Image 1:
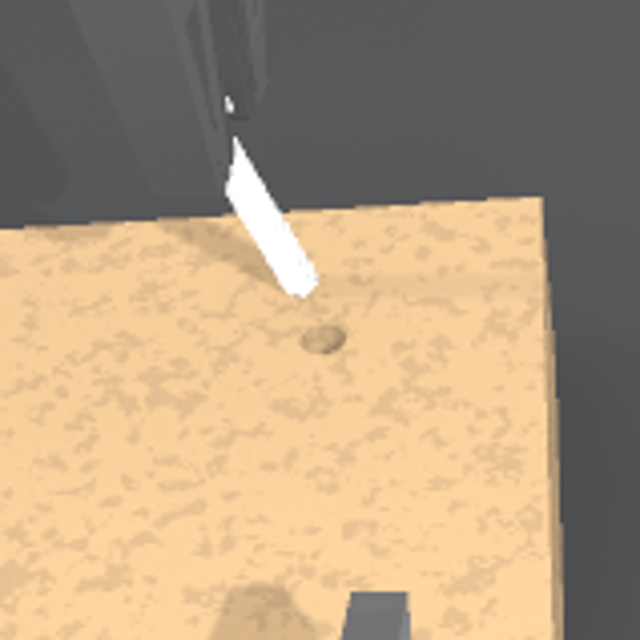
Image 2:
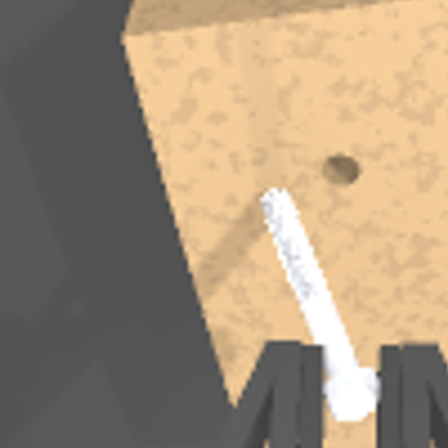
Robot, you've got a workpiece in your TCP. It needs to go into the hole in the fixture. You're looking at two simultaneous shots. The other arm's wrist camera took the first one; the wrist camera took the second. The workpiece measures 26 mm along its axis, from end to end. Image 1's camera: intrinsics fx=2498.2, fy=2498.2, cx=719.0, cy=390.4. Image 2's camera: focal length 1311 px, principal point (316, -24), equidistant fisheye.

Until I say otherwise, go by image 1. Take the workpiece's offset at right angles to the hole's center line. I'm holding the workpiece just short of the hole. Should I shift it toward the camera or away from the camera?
I should shift it toward the camera.
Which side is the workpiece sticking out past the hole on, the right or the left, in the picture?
left
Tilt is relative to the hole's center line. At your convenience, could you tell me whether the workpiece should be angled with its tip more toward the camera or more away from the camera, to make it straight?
Toward
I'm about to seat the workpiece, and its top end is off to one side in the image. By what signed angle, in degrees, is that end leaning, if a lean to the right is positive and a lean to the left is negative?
-13.0°
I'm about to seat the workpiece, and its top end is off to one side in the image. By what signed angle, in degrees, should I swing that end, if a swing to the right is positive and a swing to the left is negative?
13.0°
